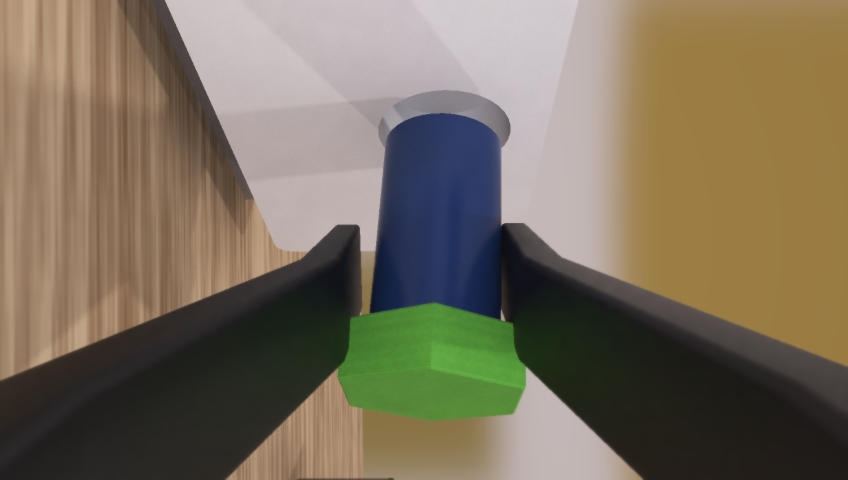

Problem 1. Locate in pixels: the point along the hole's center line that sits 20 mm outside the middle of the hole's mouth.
[445, 211]
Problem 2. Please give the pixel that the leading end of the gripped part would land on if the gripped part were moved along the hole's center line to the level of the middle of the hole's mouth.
[442, 129]
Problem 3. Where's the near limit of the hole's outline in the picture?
[443, 90]
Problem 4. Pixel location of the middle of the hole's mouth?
[444, 132]
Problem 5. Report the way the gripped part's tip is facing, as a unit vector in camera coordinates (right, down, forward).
[0.05, -0.89, 0.46]
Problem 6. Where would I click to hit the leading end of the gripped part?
[443, 149]
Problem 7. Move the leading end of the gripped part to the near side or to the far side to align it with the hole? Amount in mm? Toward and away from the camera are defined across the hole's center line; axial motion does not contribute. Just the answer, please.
1 mm to the far side
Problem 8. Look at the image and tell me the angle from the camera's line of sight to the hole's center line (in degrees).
54
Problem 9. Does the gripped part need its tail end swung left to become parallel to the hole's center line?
no
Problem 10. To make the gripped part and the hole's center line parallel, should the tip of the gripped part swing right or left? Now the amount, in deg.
3° left
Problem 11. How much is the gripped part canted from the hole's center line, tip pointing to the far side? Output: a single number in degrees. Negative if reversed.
0
